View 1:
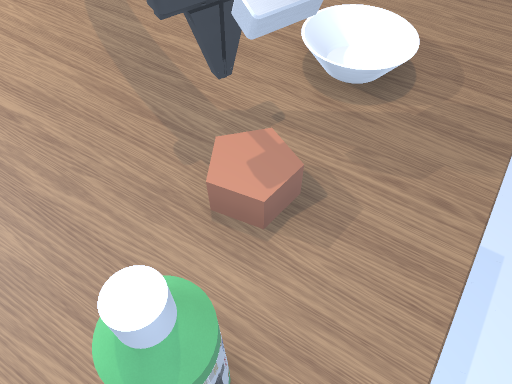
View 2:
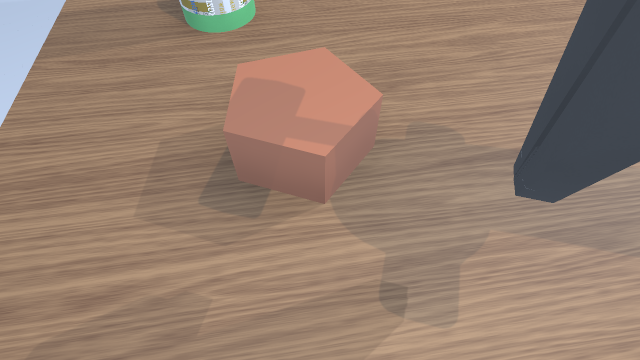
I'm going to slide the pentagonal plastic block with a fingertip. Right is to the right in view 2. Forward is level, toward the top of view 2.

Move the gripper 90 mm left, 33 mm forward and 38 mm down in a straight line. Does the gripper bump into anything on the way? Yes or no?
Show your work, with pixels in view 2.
Path of the gripper's tip: (531, 185) to (315, 176)
Height above the table: 47 mm to 9 mm
After 78 mm, a finger hits the pentagonal plastic block at (351, 126).
Answer: Yes
